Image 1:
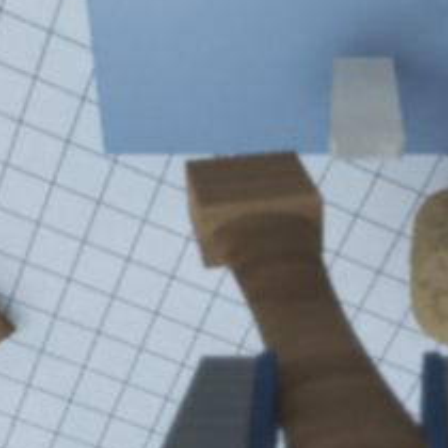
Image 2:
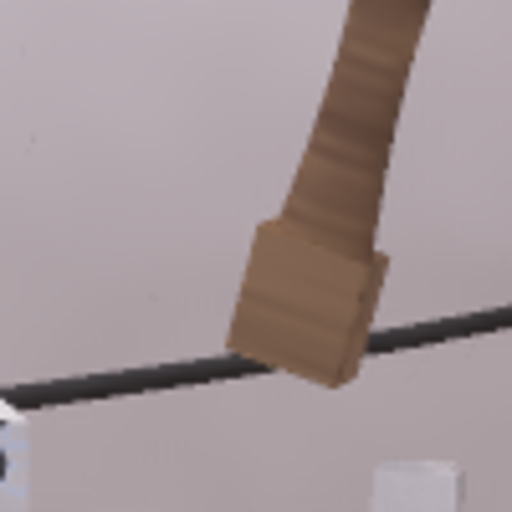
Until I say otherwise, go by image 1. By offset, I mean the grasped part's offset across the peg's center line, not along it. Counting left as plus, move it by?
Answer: -22.1 mm

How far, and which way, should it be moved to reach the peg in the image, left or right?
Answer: 22.1 mm right

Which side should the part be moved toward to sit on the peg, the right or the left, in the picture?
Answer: right

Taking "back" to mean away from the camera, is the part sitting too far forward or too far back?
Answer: too far back

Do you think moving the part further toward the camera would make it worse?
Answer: No

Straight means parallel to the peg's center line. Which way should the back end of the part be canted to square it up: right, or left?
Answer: It should be canted left.

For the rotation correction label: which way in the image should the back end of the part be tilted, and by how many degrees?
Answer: Left, 14.8°

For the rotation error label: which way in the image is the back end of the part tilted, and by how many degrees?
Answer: Right, 14.8°
